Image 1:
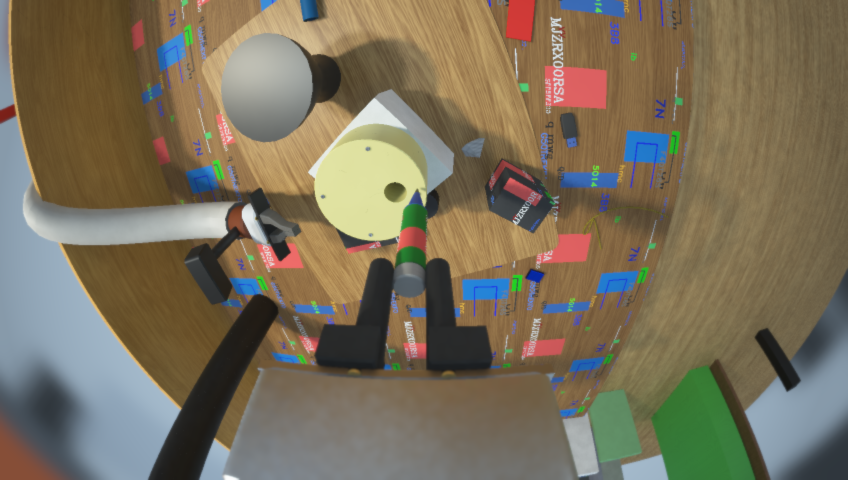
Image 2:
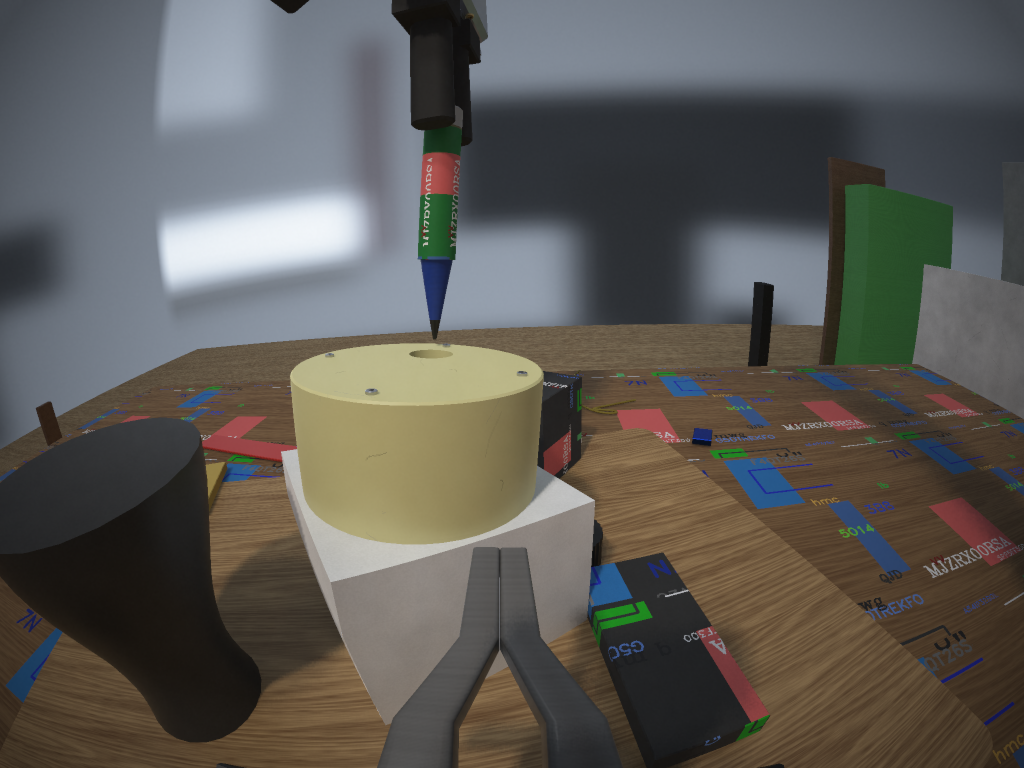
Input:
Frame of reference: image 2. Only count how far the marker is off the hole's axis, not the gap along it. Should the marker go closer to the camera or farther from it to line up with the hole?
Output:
Closer

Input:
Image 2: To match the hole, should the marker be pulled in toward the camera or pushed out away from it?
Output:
Pulled in

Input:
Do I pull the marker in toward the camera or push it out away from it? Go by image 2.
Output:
Pull it in toward the camera, 19.8 mm.

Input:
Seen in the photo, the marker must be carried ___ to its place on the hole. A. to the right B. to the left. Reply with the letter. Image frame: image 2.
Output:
B
